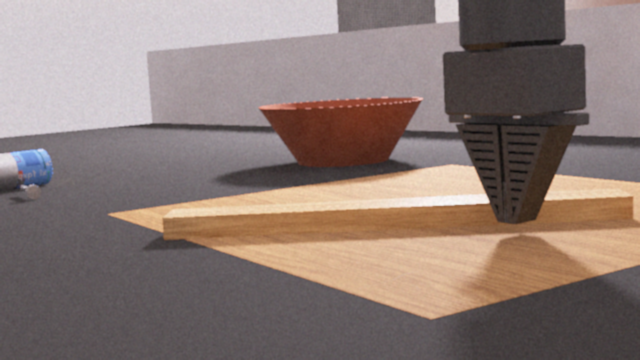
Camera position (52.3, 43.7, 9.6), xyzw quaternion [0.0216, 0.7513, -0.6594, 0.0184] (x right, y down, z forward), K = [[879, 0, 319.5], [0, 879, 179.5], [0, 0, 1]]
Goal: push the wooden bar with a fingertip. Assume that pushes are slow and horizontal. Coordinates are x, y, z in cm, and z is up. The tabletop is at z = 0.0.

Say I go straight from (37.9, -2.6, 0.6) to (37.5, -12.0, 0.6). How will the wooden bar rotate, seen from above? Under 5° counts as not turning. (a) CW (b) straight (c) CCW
c
